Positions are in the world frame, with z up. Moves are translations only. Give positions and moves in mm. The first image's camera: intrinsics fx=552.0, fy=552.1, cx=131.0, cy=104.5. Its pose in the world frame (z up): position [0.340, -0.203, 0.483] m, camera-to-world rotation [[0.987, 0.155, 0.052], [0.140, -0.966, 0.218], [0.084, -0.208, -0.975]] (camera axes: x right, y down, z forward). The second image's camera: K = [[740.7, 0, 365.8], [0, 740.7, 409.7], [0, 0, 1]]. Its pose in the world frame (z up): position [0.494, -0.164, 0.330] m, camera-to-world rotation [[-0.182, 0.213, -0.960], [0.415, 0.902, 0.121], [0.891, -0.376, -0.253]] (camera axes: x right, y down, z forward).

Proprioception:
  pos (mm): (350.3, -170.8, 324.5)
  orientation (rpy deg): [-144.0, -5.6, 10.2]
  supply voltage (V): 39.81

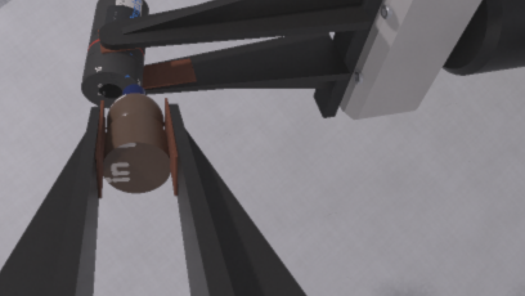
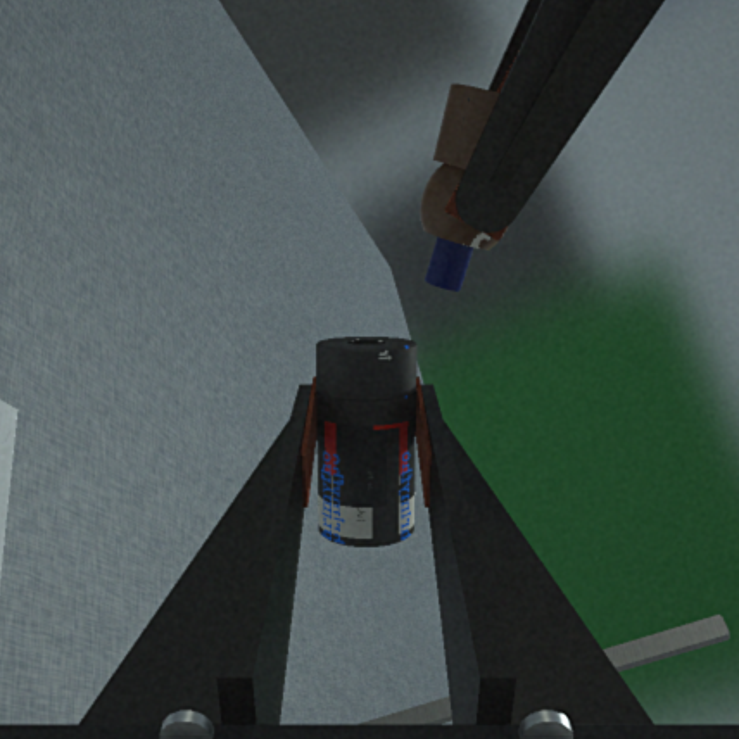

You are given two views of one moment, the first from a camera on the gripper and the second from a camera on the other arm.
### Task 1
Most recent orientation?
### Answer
[-144.0, -5.6, 10.2]
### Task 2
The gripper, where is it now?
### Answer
(350.3, -170.8, 324.5)
